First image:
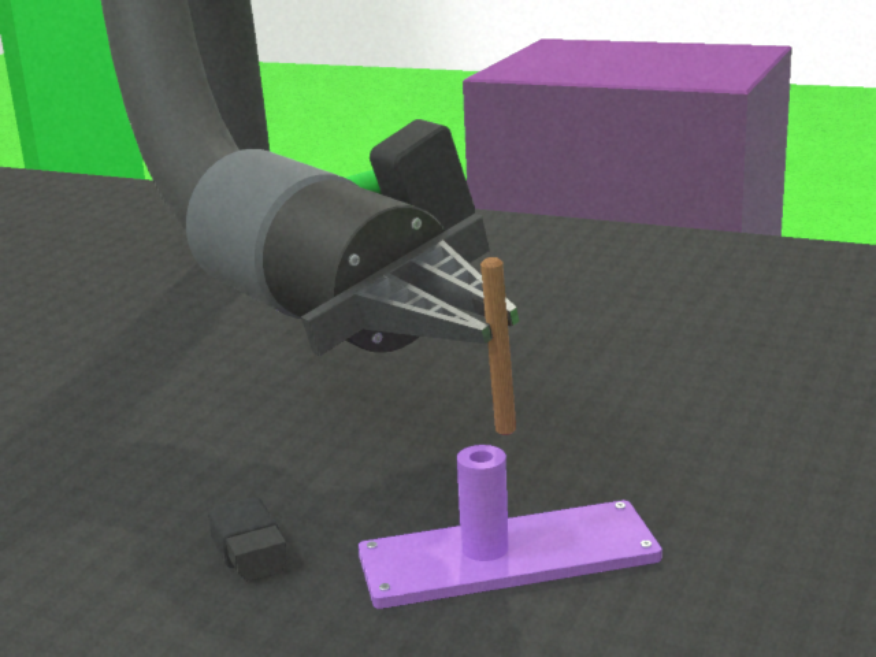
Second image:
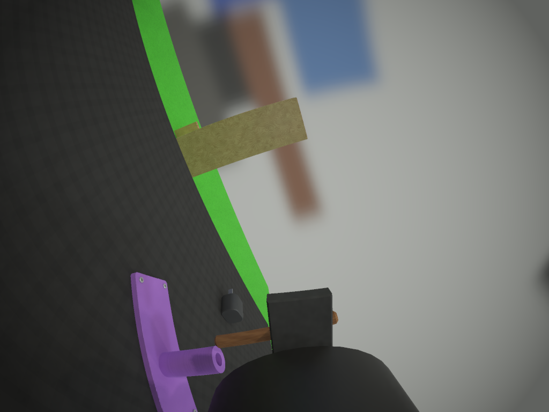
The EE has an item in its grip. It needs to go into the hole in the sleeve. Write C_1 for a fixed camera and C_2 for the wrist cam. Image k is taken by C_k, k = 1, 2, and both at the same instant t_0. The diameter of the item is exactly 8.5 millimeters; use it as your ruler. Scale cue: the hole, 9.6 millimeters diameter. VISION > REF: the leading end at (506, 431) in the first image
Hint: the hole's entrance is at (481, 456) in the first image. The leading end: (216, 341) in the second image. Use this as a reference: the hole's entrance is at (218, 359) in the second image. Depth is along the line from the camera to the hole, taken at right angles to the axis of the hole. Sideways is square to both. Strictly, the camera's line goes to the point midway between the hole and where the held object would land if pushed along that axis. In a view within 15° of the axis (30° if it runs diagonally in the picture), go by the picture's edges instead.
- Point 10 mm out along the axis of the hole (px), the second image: (232, 357)
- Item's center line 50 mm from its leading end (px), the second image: (295, 327)
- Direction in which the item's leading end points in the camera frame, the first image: [0.10, 0.90, 0.43]

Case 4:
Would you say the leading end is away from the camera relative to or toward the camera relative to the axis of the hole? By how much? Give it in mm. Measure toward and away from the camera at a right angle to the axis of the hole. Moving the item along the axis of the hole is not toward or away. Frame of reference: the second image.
Toward, 9.4 mm

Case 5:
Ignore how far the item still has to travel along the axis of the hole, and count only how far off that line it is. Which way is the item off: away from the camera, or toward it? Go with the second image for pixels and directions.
toward

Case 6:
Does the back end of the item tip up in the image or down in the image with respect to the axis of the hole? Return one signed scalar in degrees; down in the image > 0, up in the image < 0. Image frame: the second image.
3

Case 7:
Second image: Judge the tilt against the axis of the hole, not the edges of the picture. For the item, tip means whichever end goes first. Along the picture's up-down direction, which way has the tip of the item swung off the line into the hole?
Upward
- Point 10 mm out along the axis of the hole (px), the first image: (480, 434)
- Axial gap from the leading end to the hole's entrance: 5.1 mm
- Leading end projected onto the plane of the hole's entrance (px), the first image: (506, 442)
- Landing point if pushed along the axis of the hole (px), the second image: (209, 343)
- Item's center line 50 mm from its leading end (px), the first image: (496, 320)

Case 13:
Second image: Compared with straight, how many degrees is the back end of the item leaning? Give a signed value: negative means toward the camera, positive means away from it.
+2°

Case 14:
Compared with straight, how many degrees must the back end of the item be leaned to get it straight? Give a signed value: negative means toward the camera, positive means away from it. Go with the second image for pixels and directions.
-2°

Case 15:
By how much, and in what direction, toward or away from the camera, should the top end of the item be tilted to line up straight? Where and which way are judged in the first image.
2° away from the camera
